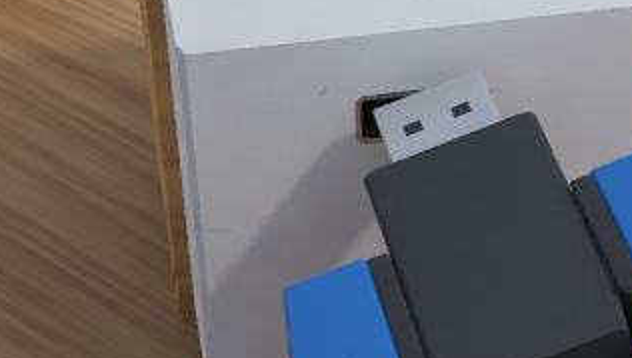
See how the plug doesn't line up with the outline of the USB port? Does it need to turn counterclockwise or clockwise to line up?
clockwise
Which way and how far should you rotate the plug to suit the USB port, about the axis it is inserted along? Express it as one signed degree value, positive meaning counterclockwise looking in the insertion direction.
-16°
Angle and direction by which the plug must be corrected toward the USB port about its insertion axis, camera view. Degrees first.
16° clockwise
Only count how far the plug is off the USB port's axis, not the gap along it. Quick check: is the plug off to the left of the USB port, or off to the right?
It's off to the right.
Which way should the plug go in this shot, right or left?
It should go left.
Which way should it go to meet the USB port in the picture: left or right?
Left
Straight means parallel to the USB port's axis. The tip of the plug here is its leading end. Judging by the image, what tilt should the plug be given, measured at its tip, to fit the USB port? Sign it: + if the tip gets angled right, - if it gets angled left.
2°
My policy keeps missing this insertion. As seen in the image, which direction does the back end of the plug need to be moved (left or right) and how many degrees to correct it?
Left, 2 degrees
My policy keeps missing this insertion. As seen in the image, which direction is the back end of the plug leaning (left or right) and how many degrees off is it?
Right, 2 degrees
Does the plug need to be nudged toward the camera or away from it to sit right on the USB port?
Away from it
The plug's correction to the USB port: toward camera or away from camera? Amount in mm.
Away from camera, 2.5 mm.
